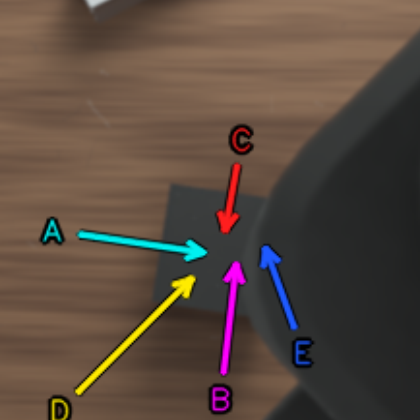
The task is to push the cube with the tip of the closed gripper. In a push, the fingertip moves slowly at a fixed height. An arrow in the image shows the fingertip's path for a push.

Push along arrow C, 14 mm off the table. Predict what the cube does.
It slides along with almost no turn.
